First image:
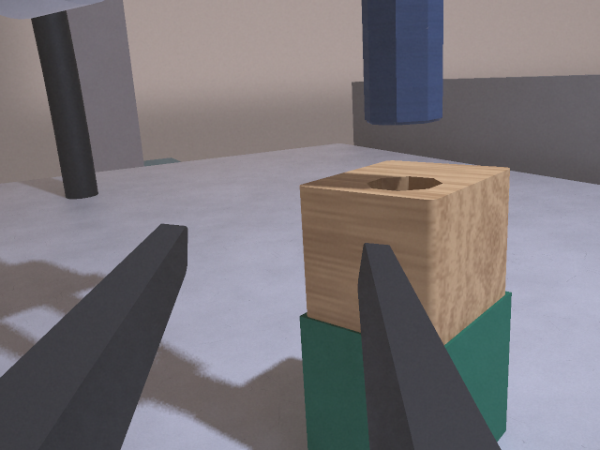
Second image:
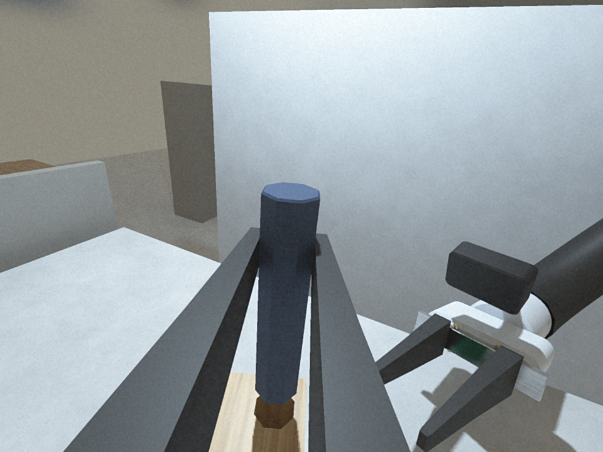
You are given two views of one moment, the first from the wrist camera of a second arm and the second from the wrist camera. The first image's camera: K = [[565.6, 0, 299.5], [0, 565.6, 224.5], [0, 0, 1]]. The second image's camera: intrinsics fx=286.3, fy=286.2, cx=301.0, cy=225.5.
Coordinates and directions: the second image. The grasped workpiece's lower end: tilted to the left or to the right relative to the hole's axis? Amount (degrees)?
0°

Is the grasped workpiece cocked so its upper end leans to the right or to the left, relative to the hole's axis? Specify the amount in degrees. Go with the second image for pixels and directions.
0°

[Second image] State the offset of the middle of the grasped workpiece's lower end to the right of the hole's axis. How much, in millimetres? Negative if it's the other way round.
0
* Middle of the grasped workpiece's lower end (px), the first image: (402, 121)
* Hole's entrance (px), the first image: (403, 183)
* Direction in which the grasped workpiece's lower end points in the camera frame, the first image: [0.06, 0.96, 0.26]
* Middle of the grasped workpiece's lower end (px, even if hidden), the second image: (276, 384)
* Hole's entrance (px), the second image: (274, 407)
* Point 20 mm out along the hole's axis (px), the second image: (276, 384)
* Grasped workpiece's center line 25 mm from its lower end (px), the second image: (279, 351)
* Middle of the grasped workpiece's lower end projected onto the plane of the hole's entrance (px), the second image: (274, 407)
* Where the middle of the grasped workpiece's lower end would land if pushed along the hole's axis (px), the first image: (403, 183)
